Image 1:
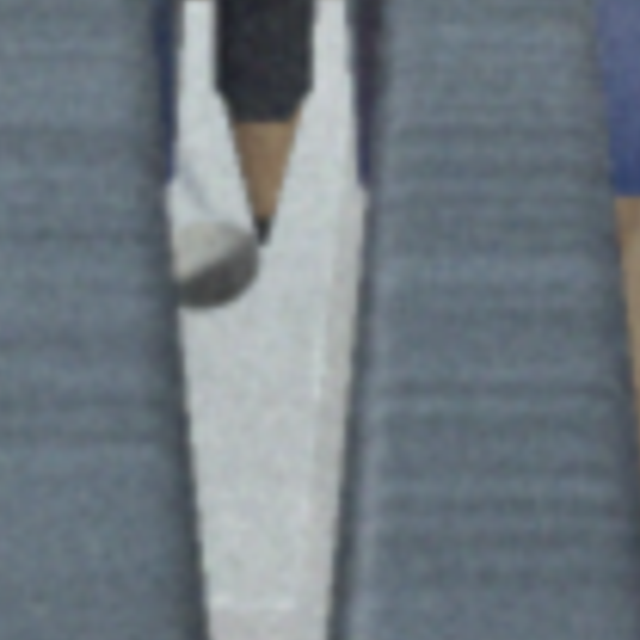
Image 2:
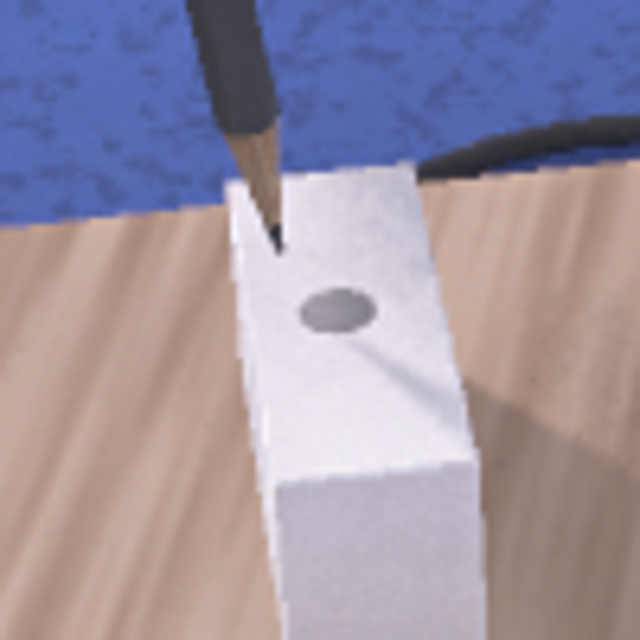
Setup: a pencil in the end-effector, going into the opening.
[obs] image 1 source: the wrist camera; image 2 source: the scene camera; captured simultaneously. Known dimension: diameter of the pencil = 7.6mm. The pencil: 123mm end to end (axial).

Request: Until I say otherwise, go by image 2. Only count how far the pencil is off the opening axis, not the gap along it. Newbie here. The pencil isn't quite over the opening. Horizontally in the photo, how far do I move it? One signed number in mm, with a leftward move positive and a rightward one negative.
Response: -6.2 mm
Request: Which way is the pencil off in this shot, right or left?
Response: It's off to the left.
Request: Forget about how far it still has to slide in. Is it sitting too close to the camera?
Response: No
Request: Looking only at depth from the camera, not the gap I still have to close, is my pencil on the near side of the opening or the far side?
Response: It's on the far side.
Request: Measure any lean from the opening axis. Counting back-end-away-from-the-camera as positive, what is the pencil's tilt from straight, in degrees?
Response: 3 degrees
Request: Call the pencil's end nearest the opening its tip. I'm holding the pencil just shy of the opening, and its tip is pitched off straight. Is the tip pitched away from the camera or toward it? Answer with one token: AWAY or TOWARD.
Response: TOWARD
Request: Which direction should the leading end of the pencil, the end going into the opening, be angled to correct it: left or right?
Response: left
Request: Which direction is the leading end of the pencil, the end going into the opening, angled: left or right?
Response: right
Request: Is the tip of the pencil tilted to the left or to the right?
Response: The tip is tilted to the right.
